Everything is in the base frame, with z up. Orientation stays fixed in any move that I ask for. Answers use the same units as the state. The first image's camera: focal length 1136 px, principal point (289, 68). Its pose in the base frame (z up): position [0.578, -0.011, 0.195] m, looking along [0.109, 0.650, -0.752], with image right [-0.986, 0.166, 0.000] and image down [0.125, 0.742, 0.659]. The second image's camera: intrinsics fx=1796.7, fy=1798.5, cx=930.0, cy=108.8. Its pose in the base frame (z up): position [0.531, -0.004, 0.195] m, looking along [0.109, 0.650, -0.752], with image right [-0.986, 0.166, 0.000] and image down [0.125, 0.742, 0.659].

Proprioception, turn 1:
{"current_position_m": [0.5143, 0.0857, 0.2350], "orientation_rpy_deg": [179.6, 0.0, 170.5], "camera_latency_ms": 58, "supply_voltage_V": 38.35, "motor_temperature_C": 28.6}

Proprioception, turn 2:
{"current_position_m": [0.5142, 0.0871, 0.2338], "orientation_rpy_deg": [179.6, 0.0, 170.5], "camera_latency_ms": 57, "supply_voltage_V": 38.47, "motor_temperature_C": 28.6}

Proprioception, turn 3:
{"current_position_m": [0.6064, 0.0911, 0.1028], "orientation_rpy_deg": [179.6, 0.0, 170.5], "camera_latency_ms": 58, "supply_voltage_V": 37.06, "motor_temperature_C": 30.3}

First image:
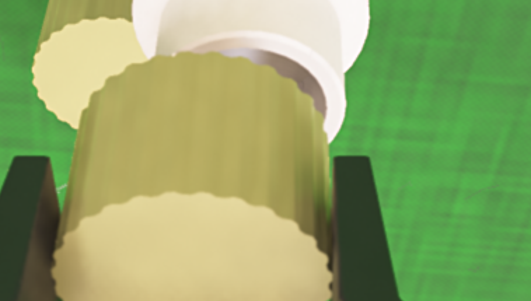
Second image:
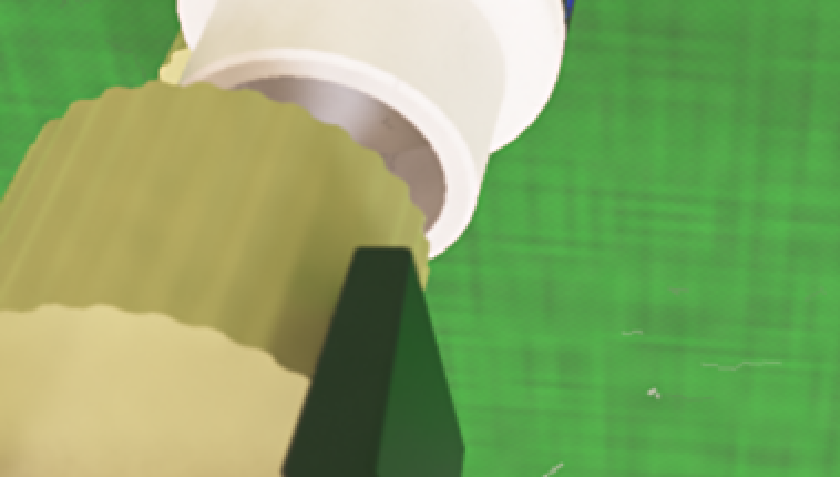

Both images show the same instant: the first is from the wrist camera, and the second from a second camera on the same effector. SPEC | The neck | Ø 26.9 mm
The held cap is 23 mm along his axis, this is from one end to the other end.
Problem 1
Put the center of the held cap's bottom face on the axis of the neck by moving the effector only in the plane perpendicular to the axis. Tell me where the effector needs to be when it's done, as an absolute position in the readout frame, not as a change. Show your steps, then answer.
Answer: Now at [0.6064, 0.0911, 0.1028]
Move by [-0.0055, 0.0010, 0.0000]
x: 0.6064 - 0.0055 = 0.6009
y: 0.0911 + 0.0010 = 0.0921
z: 0.1028 + 0.0000 = 0.1028
Final answer: [0.6009, 0.0921, 0.1028]
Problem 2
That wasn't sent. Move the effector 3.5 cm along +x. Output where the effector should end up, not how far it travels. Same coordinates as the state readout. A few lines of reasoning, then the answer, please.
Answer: Now at [0.6064, 0.0911, 0.1028]
Move by [0.0350, 0.0000, 0.0000]
x: 0.6064 + 0.0350 = 0.6414
y: 0.0911 + 0.0000 = 0.0911
z: 0.1028 + 0.0000 = 0.1028
Final answer: [0.6414, 0.0911, 0.1028]
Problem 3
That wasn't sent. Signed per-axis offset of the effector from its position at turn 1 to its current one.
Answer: [0.0921, 0.0054, -0.1322]
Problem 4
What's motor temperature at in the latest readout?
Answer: 30.3 C
